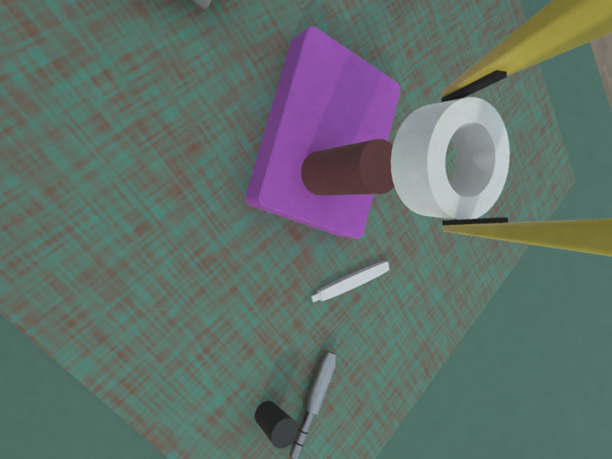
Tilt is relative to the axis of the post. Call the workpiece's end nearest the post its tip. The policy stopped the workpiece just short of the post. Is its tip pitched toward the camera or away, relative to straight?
Its tip is pitched away from the camera.
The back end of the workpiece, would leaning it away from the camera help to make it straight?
Yes
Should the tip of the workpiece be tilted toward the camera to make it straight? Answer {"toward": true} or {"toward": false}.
{"toward": true}
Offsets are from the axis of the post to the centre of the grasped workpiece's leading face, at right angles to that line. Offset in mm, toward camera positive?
-4.3 mm
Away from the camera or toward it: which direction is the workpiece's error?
Away from the camera.
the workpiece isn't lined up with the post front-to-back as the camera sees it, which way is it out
back, away from the camera
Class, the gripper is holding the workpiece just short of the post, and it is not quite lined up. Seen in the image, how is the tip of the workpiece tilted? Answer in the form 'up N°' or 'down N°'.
up 4°
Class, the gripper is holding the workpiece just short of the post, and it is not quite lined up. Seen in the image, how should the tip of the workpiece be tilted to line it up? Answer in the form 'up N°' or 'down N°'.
down 4°
